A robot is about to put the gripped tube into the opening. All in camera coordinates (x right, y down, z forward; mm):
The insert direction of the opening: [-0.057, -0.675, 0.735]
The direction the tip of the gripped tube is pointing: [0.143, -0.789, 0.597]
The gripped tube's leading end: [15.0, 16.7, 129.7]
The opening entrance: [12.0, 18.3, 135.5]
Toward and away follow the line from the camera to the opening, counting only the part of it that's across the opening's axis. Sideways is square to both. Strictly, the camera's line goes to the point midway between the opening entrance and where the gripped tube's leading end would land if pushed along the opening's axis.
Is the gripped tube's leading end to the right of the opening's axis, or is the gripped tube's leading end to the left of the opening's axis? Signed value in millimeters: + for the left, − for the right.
-3.7
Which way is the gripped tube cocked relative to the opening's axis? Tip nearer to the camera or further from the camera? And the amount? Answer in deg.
nearer, 8 deg
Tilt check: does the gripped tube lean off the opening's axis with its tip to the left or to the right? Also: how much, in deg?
right, 13 deg
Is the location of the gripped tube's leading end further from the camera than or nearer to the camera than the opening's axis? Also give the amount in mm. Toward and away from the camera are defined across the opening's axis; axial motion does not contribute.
nearer, 4.5 mm
